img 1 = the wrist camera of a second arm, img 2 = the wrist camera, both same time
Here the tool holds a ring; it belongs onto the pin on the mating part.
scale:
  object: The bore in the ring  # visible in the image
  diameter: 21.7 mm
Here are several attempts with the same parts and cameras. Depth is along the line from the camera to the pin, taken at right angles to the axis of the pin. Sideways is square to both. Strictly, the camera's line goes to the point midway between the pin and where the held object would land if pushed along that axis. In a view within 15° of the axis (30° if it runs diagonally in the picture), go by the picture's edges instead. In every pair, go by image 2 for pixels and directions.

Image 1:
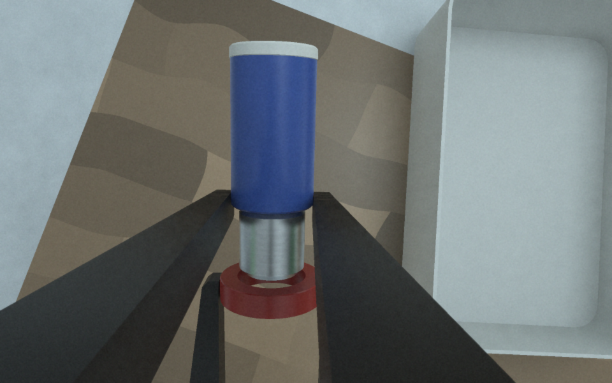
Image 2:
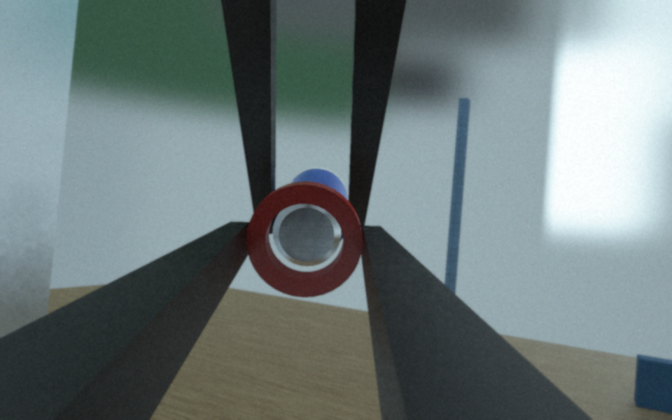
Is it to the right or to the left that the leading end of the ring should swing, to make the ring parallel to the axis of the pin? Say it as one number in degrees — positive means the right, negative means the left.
0

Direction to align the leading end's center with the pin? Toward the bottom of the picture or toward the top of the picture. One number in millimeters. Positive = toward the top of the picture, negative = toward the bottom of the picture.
0
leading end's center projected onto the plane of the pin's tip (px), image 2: (306, 235)

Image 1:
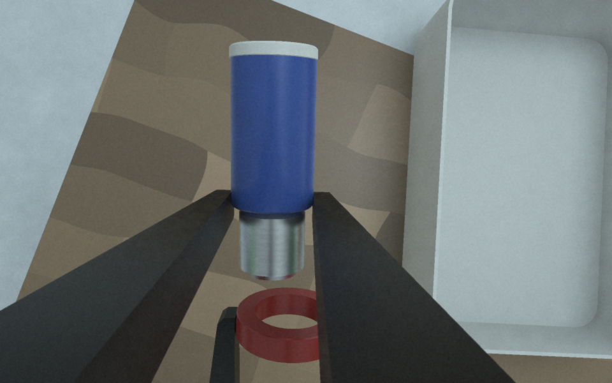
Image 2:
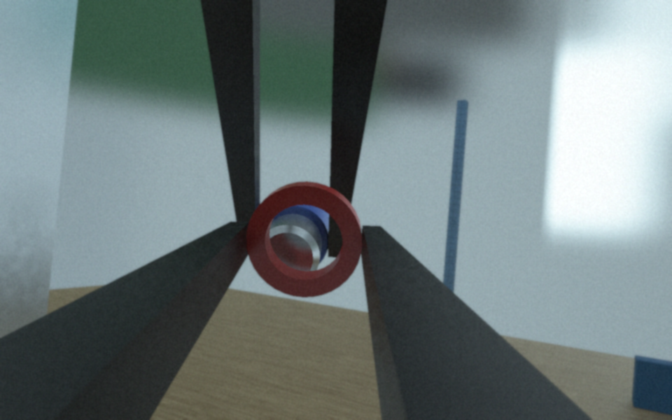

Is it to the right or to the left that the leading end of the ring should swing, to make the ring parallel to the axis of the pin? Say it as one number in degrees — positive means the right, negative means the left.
-1

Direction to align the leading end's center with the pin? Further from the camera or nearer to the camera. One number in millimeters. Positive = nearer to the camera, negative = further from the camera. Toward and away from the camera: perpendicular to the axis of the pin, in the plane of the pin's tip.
-11
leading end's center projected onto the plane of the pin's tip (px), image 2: (308, 229)

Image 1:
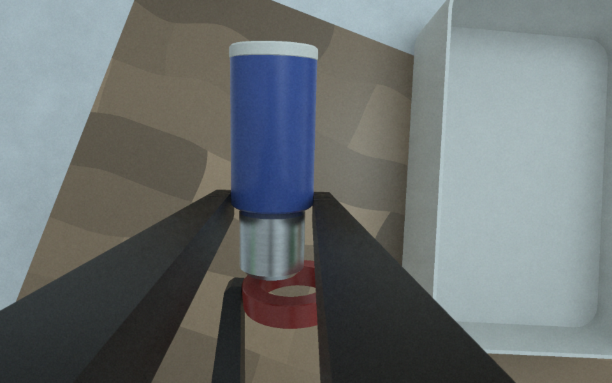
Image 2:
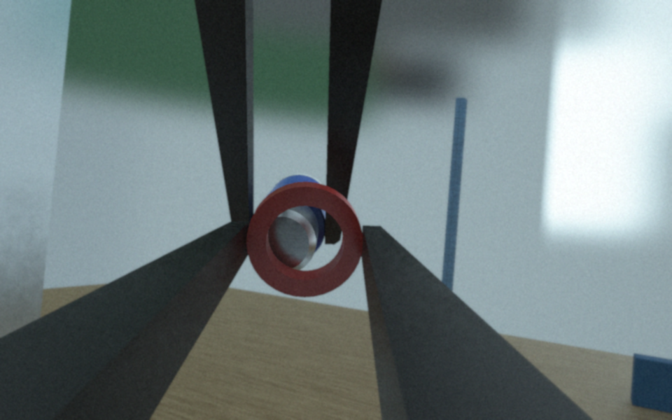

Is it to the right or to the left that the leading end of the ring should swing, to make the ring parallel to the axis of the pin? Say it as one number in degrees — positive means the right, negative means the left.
4

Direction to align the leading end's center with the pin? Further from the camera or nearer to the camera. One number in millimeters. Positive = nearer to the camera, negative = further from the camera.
-5
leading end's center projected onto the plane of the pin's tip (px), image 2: (305, 234)

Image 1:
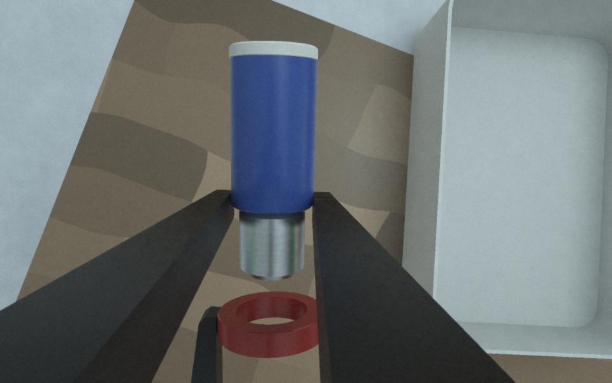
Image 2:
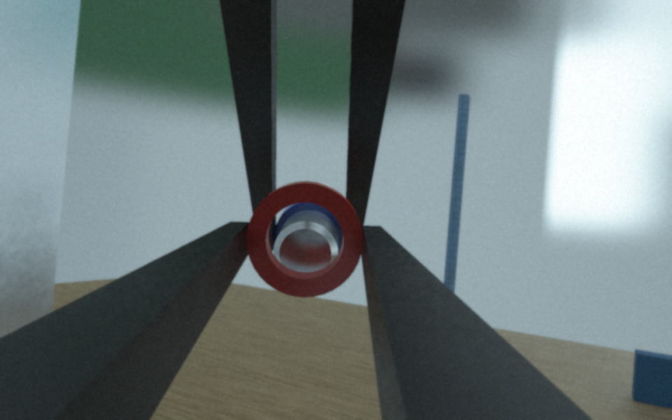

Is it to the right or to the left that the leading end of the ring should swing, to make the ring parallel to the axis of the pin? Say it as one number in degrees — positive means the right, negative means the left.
1

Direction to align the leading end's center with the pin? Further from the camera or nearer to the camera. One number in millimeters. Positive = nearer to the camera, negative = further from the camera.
-8
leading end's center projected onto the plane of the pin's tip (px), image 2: (307, 228)
